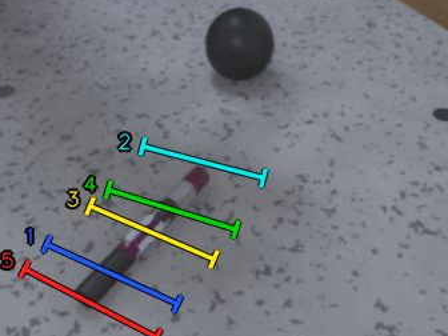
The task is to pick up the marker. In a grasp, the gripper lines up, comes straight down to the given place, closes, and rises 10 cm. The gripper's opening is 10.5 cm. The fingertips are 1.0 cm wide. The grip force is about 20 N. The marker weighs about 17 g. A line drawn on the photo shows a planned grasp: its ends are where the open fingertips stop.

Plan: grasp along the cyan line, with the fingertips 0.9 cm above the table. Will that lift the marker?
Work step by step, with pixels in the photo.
Open fingertips: (142, 146) and (263, 178)
Way in: clear.
Between the pads: nothing. They close 0.8 cm to the side of it.
Answer: No
